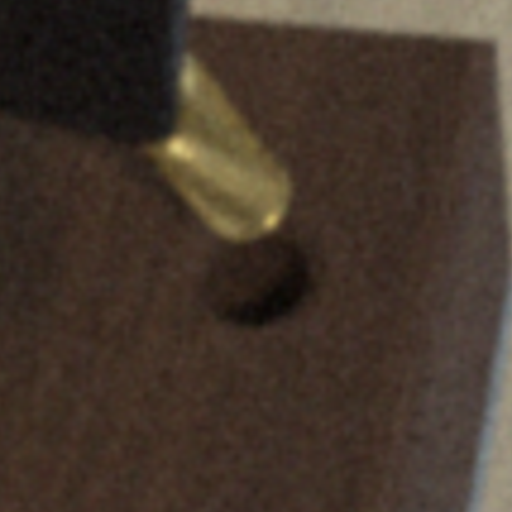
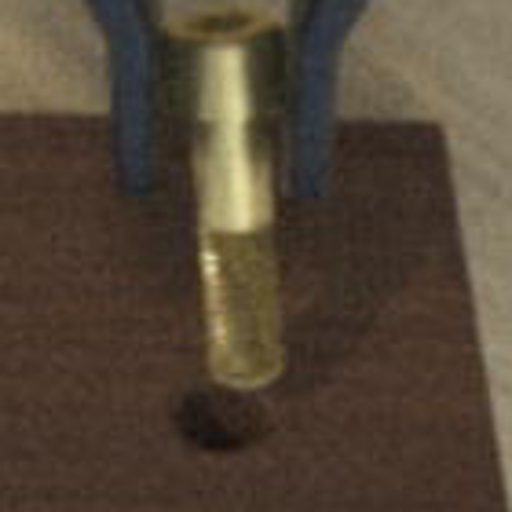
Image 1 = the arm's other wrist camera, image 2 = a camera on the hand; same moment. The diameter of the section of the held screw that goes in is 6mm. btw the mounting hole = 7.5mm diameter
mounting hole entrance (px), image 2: (223, 408)
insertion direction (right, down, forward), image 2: [-0.04, 0.79, 0.61]
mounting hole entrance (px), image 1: (252, 268)
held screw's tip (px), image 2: (247, 368)
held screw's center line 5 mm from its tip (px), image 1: (215, 160)
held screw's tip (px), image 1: (250, 202)
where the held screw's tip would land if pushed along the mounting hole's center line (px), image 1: (260, 246)

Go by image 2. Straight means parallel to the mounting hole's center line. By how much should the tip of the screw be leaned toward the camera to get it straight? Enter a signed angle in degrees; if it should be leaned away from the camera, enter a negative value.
-17°

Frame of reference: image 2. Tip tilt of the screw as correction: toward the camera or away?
As correction, the tip should be tilted 17° away from the camera.
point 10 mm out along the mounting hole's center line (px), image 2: (226, 322)
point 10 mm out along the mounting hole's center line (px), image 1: (229, 176)
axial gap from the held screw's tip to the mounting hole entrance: 4.9 mm

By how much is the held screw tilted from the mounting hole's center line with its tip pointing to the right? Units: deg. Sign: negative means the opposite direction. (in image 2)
6

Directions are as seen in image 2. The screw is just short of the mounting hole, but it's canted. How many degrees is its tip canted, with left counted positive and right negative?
-6°
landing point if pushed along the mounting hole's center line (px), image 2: (245, 410)

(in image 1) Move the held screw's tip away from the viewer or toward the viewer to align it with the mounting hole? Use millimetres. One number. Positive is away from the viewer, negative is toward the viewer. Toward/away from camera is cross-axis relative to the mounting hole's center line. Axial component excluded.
-1.6

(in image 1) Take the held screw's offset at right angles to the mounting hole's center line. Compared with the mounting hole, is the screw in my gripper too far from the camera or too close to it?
It's too far from the camera.
